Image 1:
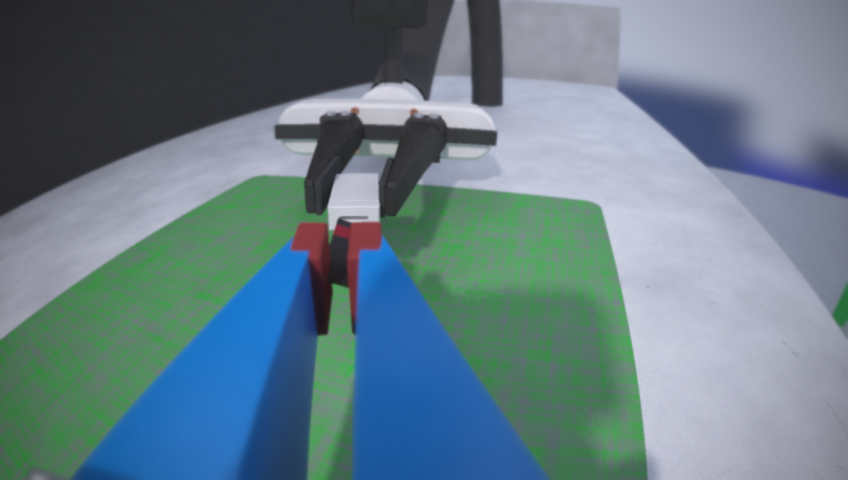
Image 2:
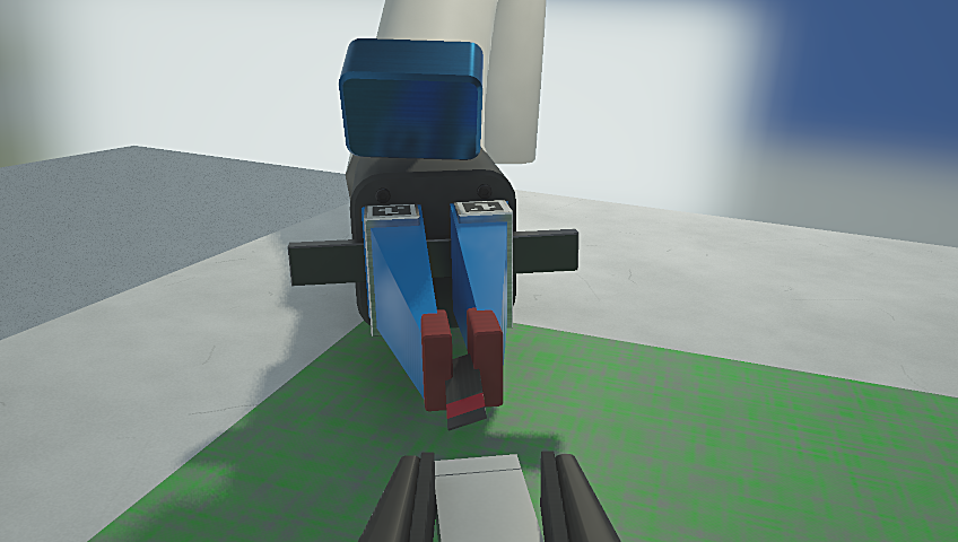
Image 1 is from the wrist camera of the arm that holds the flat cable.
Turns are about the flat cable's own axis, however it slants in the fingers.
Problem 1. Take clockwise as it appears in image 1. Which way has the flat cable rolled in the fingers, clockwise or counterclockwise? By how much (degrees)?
Clockwise, 18 deg

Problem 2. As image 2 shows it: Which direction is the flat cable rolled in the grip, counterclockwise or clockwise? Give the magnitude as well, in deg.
Counterclockwise, 18 deg

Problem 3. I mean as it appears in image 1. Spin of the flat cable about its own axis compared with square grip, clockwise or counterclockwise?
Clockwise

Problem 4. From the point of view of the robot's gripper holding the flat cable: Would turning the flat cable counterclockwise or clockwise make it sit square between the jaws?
Counterclockwise
